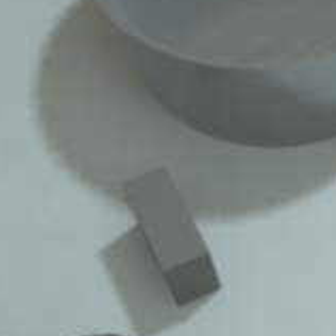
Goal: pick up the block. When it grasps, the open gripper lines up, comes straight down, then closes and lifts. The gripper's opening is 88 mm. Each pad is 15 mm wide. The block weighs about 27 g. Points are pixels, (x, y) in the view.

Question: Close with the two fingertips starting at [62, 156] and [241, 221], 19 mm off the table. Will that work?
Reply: No.
